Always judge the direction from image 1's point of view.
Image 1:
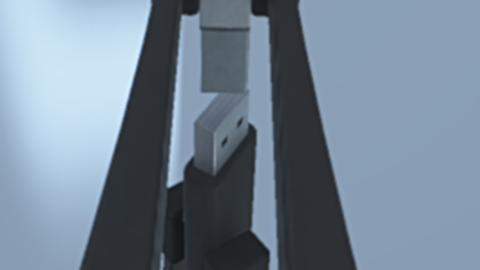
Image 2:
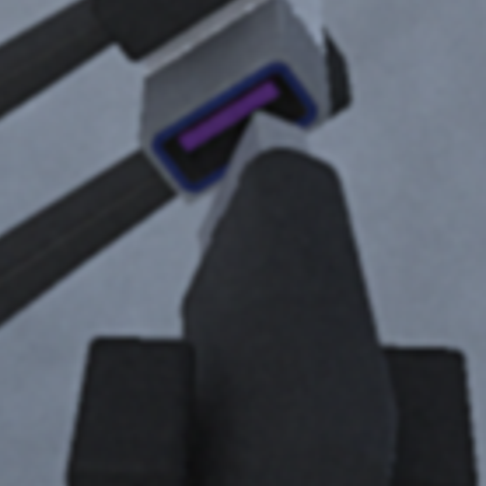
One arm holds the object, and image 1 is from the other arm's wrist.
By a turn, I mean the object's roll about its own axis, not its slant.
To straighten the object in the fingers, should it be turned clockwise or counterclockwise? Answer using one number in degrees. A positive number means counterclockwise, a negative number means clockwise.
-23

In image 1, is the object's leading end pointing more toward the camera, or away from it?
toward

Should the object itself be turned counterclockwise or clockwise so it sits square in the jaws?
clockwise
